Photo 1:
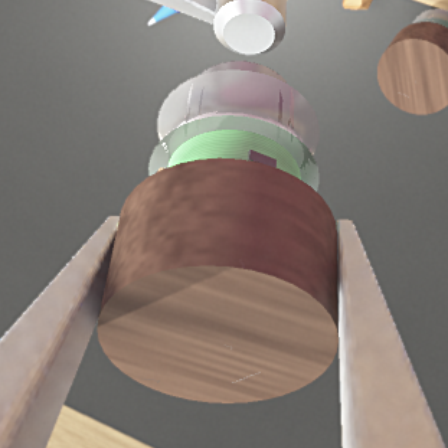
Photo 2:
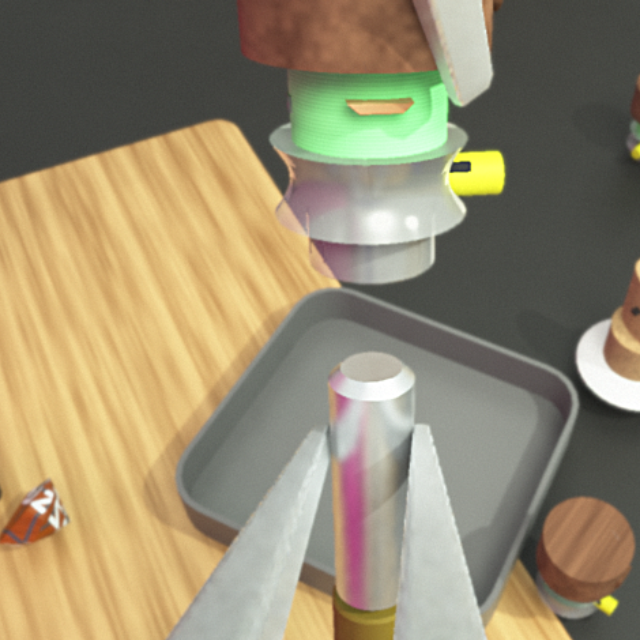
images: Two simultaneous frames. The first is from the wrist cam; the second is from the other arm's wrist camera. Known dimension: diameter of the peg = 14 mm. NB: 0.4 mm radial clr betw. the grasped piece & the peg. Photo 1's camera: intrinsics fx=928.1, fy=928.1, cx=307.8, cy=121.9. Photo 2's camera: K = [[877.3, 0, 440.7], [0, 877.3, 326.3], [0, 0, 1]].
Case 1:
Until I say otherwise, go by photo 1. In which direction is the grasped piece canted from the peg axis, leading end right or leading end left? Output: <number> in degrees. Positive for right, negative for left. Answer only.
-0.1

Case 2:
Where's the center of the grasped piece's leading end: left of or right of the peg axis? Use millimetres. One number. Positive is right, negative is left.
-0.1
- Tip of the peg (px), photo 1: (248, 34)
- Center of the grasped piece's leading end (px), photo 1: (241, 100)
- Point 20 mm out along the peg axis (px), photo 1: (241, 104)
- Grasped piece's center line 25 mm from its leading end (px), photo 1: (231, 205)
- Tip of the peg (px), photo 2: (371, 367)
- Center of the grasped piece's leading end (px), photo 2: (372, 259)
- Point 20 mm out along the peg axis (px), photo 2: (370, 252)
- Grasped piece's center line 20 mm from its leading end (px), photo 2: (369, 128)
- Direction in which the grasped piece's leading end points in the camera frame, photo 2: [-0.02, 0.89, 0.46]
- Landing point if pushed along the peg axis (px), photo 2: (373, 366)
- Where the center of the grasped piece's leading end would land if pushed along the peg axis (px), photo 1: (248, 35)
